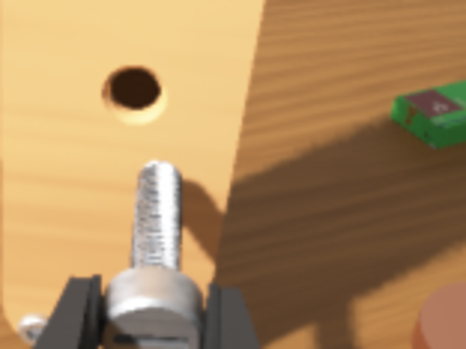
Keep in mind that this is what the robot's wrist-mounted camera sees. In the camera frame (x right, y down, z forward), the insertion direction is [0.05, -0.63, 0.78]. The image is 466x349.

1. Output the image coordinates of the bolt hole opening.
[134, 95]
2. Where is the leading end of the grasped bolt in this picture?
[160, 178]
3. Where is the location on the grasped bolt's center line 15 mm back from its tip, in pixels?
[155, 253]
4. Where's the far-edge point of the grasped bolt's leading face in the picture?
[158, 196]
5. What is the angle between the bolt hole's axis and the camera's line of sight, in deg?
28
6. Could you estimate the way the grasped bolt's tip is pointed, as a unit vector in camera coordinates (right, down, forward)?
[0.04, -0.66, 0.75]
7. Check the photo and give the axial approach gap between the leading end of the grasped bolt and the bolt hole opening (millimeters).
3.1
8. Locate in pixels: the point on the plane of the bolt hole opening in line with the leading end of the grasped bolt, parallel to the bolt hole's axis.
[161, 166]
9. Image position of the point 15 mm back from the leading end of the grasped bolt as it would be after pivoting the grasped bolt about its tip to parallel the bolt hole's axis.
[155, 249]
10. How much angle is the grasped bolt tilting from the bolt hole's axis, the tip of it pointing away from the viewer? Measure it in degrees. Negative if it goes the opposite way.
-3
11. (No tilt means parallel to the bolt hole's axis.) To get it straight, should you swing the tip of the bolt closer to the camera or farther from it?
farther
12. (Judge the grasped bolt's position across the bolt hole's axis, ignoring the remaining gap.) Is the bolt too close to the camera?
No.
